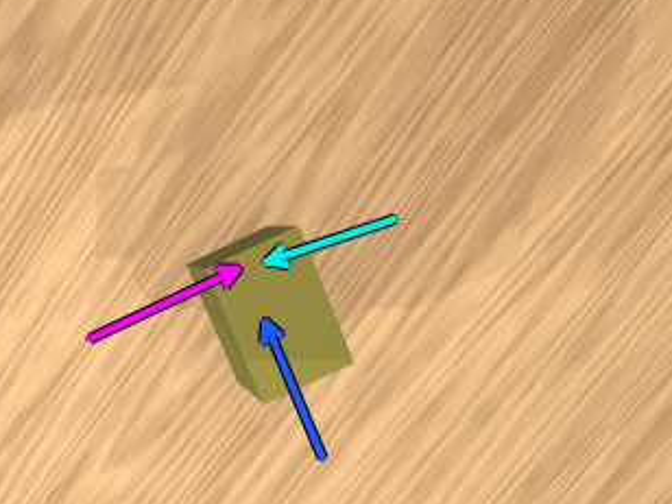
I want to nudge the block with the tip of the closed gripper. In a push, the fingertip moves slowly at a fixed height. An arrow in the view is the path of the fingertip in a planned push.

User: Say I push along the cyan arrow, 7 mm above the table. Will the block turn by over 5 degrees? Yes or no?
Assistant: Yes
